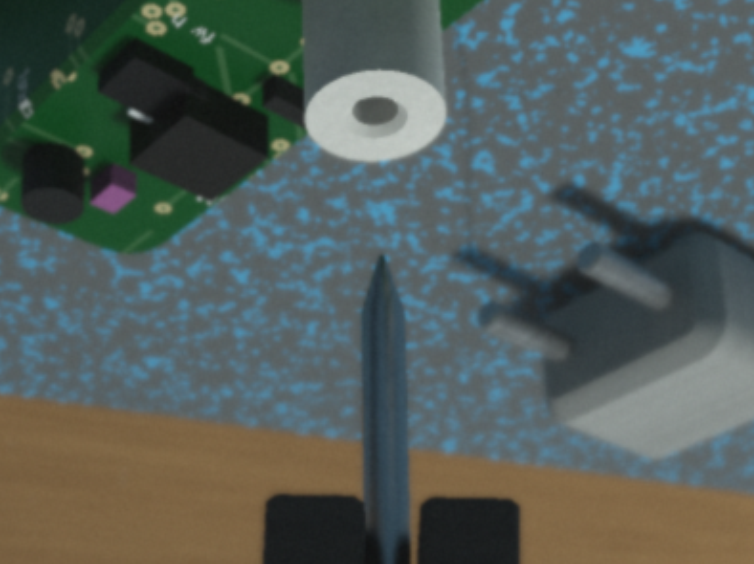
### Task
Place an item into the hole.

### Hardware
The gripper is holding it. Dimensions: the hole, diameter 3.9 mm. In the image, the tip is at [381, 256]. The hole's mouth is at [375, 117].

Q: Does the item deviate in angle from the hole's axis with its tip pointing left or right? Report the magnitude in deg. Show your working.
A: Tip at [381, 256]
20 mm back along its center line: [386, 486]
If it were straight, that would be at [392, 486]
The difference has a component of 6.0 px left
At about 13.27 px/mm, that's 6.0 / 13.27 = 0.5 mm
Its back end leans asin(0.5 / 20) = 1° that way, so its tip points right
Answer: right, 1°

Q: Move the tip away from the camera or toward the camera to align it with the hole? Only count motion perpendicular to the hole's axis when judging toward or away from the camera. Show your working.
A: Tip at [381, 256], hole at [375, 117]
Gap along the axis ≈ 14.8 mm
Pushed straight in, it lands at [374, 101]
Its miss has a component of 16.7 px toward the camera
Scale that way ≈ 7.75 px/mm
Offset = 16.7 / 7.75 = 2.2 mm
Answer: away

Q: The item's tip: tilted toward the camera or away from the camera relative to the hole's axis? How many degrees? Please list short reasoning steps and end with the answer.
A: Tip at [381, 256]
20 mm back along its center line: [386, 486]
If it were straight, that would be at [392, 486]
The difference has a component of 0.2 px toward the camera
At about 5.32 px/mm, that's 0.2 / 5.32 = 0.0 mm
Its back end leans asin(0.0 / 20) = 0° that way
Answer: 0°
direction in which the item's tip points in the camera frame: [-0.01, -0.95, 0.31]
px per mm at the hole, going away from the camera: 7.6
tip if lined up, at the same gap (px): [382, 270]
